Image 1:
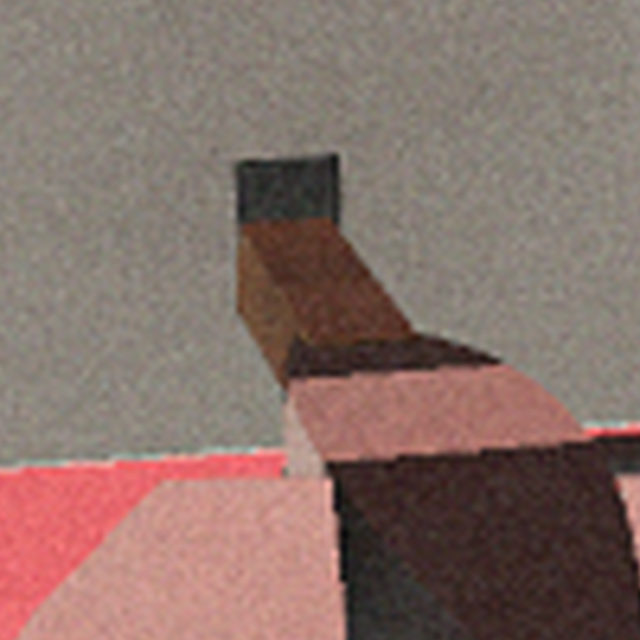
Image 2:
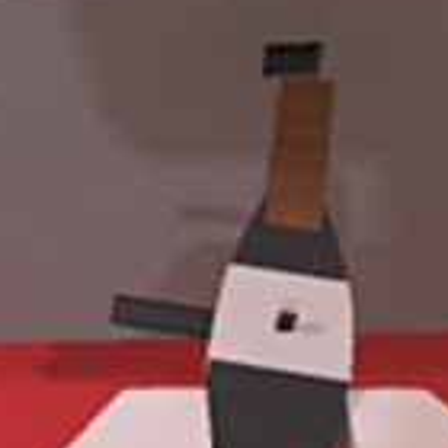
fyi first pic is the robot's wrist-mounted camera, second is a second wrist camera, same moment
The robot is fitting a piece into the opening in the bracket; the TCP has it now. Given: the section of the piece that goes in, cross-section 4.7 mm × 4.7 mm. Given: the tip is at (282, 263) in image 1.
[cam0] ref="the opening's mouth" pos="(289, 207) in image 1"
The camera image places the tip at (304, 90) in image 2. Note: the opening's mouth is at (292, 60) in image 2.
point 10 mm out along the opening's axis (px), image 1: (303, 279)
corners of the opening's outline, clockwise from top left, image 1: (234, 162), (338, 155), (343, 252), (241, 259)
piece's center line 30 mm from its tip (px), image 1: (472, 549)
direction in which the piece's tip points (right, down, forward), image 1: [-0.17, -0.25, 0.95]
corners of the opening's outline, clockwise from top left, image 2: (265, 44), (323, 42), (318, 75), (262, 77)
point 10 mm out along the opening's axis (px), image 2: (301, 151)
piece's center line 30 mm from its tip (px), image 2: (271, 405)
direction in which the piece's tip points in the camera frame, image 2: [0.17, -0.85, 0.50]
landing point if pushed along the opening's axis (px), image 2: (300, 51)
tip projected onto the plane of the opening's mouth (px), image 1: (277, 233)

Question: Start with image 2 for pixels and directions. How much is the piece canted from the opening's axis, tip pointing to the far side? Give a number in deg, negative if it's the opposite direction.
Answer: 2

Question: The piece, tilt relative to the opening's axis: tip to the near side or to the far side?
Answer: far side

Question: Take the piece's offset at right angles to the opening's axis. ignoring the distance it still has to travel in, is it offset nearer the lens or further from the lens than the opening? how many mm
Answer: nearer the lens, 1 mm

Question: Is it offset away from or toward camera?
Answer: Toward

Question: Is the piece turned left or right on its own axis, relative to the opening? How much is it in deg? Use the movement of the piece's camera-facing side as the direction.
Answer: right, 4 degrees

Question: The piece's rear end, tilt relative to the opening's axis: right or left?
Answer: left

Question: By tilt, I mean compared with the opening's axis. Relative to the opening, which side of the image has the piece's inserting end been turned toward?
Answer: Right

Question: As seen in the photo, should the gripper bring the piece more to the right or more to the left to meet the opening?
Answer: It should bring it more to the left.

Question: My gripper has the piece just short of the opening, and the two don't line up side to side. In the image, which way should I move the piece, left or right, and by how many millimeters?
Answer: Left, 1 mm
